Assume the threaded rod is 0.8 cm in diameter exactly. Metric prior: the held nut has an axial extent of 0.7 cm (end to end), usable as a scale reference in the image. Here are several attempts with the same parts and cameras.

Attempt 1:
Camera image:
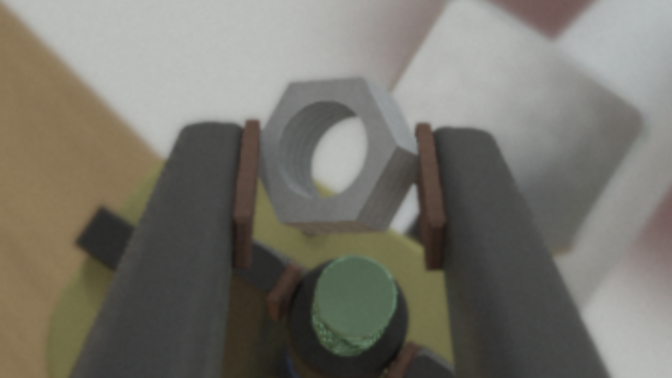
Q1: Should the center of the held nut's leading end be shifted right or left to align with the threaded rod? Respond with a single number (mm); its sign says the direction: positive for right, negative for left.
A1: 0.6

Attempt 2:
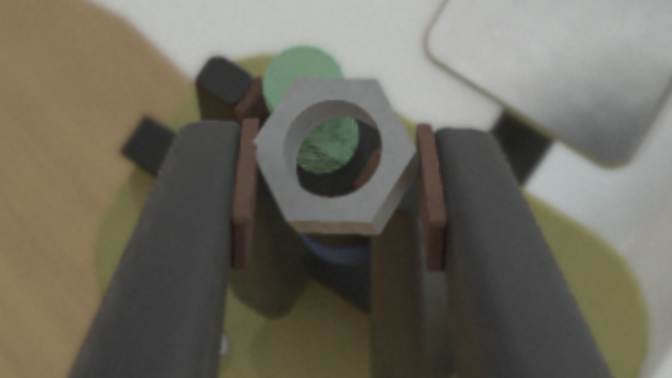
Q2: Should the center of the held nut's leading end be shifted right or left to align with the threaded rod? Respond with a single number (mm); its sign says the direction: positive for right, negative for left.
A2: -4.0
